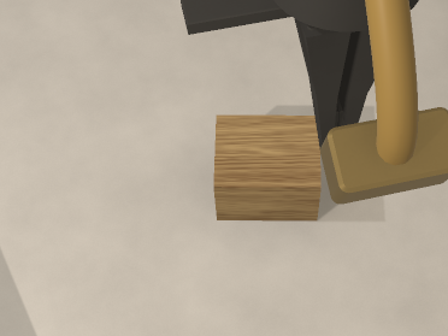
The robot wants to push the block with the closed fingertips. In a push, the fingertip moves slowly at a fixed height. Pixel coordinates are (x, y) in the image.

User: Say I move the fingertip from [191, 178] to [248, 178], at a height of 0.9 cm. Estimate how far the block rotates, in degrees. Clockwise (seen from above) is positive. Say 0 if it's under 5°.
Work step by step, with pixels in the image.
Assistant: In the image, it goes mostly right.
The center of mass is at [267, 168]. Projected to the push's height, it's at [267, 179].
The push's line passes through the center of mass.
Pushing right, through the center of mass, slides it with almost no turn.
Answer: 0
